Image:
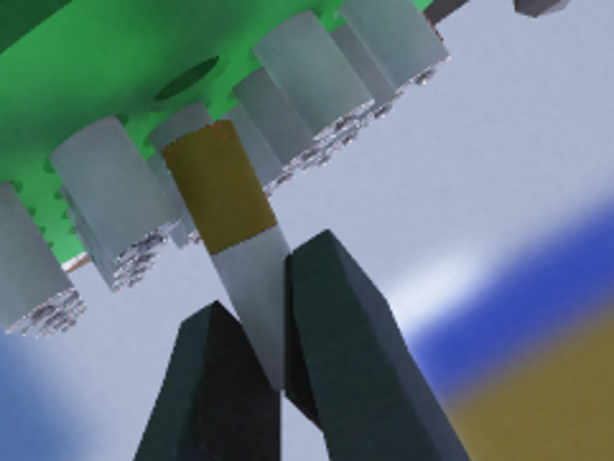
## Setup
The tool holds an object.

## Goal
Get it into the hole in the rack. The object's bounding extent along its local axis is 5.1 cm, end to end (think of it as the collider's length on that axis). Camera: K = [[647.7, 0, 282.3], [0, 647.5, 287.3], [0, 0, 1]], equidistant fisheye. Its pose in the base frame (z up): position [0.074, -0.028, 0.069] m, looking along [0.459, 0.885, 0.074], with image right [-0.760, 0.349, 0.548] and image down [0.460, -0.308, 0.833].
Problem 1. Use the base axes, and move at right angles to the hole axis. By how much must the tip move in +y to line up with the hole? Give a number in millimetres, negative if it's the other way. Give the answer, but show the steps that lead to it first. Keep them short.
Move right ≈ 4.3 mm, along [-0.90, 0.43, 0.00]
Move away from the camera ≈ -1.9 mm, along [0.43, 0.90, 0.00]
y: 4.3 × 0.43 + -1.9 × 0.9 = 0.1 mm
Final answer: 0.1
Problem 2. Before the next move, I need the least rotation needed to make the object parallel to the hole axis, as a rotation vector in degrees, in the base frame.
[-1, -9, 0]
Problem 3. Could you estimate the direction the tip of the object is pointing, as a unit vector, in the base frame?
[-0.15, 0.02, -0.99]
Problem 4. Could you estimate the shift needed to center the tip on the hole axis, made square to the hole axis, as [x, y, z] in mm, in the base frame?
[-4.7, 0.1, 0.0]
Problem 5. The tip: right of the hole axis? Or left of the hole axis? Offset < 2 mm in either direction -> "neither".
Left
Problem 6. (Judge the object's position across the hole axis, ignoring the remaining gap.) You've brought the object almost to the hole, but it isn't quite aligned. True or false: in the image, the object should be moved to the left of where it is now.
False
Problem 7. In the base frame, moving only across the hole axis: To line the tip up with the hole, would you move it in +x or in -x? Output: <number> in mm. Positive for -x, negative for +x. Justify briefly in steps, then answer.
Move right ≈ 4.3 mm, along [-0.90, 0.43, 0.00]
Move away from the camera ≈ -1.9 mm, along [0.43, 0.90, 0.00]
x: 4.3 × -0.9 + -1.9 × 0.43 = -4.7 mm
Final answer: 4.7
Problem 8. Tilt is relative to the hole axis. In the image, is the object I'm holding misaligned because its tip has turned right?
Yes
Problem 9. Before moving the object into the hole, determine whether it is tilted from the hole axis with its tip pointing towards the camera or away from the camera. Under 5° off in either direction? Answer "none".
none
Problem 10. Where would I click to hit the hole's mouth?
(190, 84)
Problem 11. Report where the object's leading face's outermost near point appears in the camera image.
(191, 130)
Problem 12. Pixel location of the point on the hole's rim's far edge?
(194, 93)
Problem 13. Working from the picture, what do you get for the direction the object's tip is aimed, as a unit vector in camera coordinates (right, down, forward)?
[-0.42, -0.90, -0.12]
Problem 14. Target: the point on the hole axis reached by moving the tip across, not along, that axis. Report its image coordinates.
(214, 120)
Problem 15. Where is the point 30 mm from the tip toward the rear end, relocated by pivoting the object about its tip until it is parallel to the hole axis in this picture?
(284, 269)
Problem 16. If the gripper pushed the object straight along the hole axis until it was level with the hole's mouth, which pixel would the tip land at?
(172, 99)
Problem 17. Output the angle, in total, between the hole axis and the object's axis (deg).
9°
